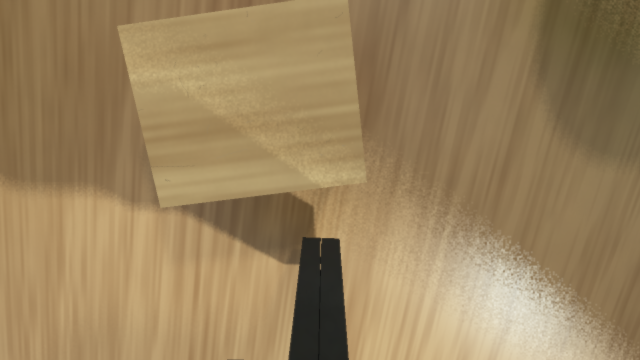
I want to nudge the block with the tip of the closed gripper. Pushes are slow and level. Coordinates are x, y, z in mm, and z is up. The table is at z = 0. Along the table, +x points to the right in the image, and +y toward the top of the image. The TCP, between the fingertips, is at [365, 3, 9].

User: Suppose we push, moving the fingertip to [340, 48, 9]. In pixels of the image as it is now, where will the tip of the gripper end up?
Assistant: [234, 126]

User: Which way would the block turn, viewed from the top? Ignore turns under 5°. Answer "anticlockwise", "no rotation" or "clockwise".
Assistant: clockwise
